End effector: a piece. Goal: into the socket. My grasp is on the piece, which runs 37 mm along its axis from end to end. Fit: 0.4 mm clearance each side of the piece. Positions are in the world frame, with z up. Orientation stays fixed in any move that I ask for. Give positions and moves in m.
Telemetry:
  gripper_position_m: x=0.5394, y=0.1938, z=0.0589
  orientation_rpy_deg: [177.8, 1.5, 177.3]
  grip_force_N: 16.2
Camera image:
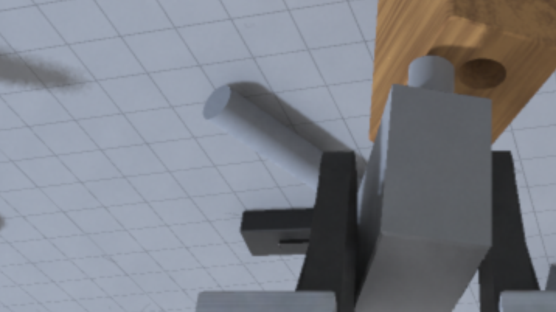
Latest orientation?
[177.8, 1.5, 177.3]
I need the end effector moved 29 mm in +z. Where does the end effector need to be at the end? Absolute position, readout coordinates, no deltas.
x=0.5394, y=0.1938, z=0.0879
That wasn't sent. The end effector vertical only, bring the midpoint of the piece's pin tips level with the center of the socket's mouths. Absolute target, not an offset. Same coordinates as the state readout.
x=0.5394, y=0.1938, z=0.0574
